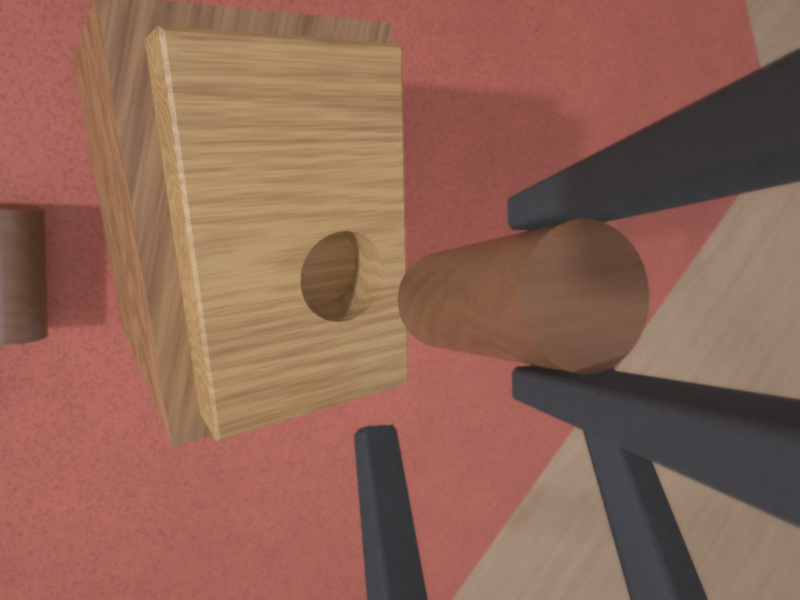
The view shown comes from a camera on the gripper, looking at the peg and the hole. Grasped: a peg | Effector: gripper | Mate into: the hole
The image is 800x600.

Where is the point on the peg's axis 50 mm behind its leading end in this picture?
(566, 296)

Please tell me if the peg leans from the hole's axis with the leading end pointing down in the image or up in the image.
down

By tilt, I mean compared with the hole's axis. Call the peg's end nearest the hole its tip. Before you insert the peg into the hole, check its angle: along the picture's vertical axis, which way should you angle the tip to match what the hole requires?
Up

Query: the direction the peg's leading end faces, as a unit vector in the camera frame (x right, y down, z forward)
[-0.33, 0.01, 0.94]

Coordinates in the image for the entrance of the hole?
(343, 277)

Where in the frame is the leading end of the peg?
(442, 300)

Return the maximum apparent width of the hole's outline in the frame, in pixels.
92 px

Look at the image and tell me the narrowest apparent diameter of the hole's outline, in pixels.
81 px

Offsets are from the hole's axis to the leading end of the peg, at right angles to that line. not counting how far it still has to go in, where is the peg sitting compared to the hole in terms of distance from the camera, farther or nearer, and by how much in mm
farther, 10.8 mm

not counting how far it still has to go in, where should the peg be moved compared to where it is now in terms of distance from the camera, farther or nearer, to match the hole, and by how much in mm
nearer, 10.8 mm

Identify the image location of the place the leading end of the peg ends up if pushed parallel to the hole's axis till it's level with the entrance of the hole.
(379, 274)

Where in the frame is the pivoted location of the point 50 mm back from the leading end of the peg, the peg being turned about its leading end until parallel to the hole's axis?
(611, 368)

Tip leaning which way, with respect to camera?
Away from the camera.

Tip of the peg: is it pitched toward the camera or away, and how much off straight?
Away, 18°

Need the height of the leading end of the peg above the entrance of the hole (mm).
31.7 mm

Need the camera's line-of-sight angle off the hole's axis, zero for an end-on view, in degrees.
29 degrees
